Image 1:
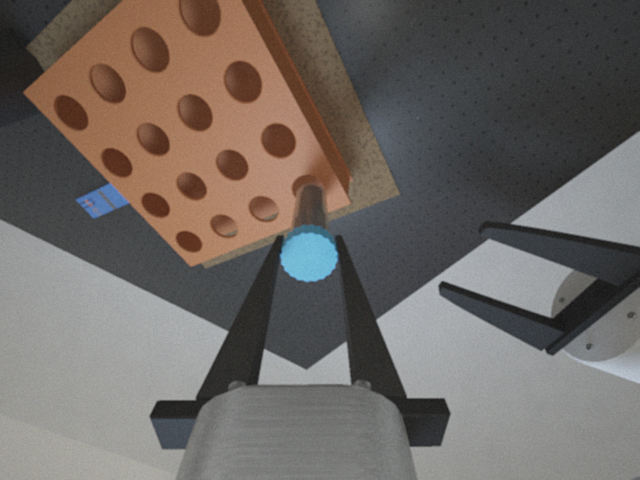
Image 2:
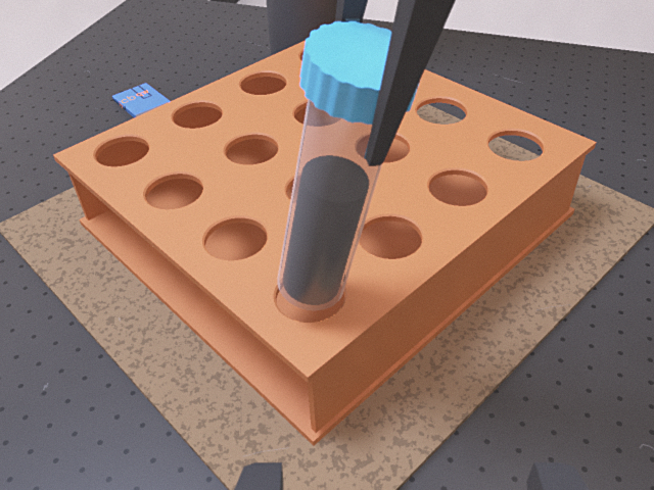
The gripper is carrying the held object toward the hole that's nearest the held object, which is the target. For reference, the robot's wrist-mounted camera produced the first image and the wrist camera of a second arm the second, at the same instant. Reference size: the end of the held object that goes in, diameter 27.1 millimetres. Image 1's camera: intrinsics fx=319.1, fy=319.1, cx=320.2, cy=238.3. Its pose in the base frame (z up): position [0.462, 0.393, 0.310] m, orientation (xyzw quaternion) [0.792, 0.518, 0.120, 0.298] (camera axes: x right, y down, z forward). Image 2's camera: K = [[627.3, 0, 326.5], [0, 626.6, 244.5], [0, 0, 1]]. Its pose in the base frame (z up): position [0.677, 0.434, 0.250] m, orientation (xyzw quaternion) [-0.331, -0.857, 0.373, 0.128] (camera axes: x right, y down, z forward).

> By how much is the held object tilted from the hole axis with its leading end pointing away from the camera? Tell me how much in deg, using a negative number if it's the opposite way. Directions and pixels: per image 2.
5
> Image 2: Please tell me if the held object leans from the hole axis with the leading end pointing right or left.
left
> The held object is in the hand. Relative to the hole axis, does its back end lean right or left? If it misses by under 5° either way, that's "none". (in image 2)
right
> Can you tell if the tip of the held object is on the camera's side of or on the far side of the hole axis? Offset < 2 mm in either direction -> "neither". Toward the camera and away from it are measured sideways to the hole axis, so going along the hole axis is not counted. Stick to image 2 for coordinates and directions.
camera's side
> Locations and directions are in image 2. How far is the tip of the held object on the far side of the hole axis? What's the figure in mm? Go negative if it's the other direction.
-4.6
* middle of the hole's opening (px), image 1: [308, 190]
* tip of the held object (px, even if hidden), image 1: [311, 196]
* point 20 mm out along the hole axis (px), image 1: [304, 201]
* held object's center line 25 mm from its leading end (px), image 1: [311, 207]
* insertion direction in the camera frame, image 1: [0.12, -0.60, 0.79]
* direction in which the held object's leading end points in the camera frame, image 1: [-0.01, -0.46, 0.89]
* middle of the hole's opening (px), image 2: [310, 294]
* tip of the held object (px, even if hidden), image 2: [310, 284]
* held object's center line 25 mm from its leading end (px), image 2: [320, 243]
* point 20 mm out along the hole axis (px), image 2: [307, 260]
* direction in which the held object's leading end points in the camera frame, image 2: [-0.16, 0.66, 0.74]
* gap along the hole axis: 10.8 mm
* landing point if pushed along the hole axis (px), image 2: [311, 302]
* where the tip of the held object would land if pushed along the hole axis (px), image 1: [313, 190]
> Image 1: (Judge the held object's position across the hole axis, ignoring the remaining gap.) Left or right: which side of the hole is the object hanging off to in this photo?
right
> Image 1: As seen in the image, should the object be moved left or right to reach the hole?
Left
